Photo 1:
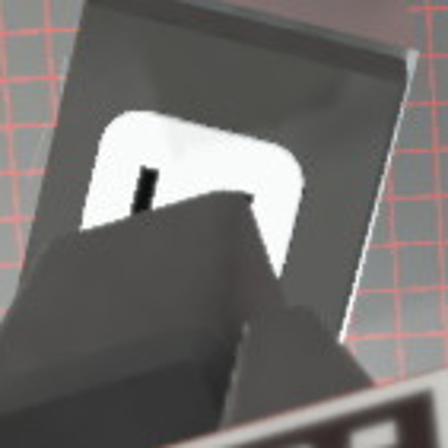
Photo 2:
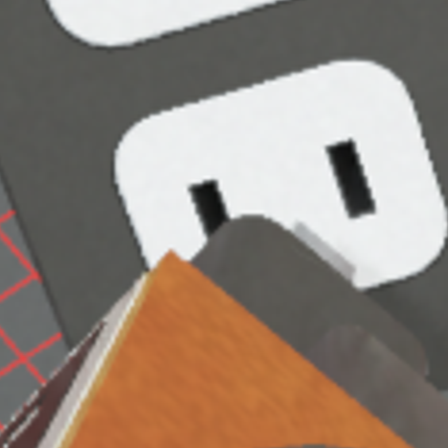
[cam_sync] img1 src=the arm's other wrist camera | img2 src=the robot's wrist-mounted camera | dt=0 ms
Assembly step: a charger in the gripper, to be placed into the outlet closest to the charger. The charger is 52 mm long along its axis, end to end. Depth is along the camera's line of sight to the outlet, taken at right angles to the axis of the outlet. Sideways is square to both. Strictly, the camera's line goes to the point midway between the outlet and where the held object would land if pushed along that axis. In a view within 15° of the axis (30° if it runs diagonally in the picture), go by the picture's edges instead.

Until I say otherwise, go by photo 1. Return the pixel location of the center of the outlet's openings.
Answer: (191,206)
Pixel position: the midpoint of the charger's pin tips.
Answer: (184,229)
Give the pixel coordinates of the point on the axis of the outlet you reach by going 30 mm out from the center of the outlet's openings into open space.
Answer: (154,274)
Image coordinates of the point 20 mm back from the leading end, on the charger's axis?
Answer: (162,301)
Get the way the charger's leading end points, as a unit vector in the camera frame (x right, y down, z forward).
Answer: [0.00, -0.23, 0.97]
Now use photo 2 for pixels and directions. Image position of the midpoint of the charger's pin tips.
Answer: (270,302)
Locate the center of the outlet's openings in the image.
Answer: (282,199)
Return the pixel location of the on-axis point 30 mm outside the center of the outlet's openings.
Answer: (269,357)
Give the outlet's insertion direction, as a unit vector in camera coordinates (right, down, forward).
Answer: [-0.08, -0.31, 0.95]
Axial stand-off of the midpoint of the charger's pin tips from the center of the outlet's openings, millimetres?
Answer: 16.6 mm
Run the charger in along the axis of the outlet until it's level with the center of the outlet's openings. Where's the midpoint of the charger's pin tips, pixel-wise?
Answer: (277,220)
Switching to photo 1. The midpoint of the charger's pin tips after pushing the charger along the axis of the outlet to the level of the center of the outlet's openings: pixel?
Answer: (202,195)
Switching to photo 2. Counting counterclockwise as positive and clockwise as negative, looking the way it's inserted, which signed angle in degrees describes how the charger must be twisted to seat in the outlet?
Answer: -32.0°
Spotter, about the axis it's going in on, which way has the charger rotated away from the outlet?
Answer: Counterclockwise
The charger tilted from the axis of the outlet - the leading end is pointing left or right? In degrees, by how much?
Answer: 5.0 deg right
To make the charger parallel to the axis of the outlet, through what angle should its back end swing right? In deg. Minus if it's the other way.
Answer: 5.0
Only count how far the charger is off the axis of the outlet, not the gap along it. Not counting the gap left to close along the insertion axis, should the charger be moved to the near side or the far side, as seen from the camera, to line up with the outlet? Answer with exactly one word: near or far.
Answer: near
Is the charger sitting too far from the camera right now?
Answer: Yes
